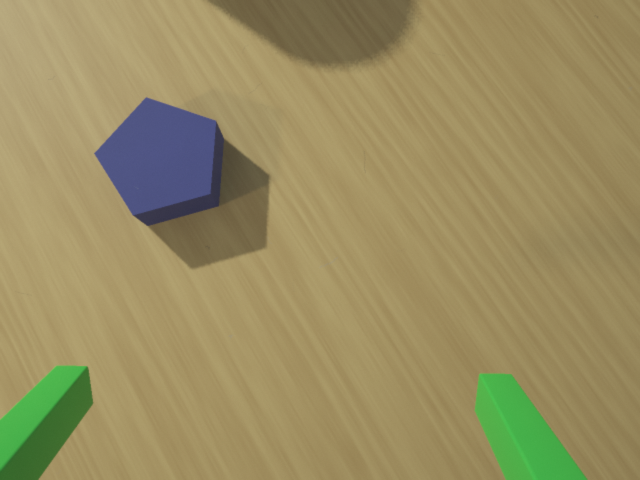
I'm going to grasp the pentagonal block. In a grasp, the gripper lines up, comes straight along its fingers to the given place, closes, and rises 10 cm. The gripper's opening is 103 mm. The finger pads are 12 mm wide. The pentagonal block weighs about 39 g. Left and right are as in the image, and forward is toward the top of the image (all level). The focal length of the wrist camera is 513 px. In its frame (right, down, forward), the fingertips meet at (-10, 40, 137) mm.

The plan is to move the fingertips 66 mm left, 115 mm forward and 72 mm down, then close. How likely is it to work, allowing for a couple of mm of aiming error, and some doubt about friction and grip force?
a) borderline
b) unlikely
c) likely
b

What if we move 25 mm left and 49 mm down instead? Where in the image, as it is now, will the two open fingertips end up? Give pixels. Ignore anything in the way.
(81, 377) and (367, 383)

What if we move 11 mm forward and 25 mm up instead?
(47, 340) and (506, 348)
